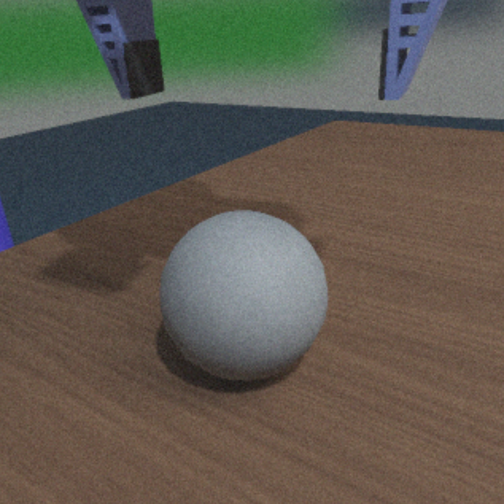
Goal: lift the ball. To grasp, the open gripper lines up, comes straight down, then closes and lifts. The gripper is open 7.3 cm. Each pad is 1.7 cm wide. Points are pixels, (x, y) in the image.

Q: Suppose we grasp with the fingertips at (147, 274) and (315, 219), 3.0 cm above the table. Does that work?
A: No.
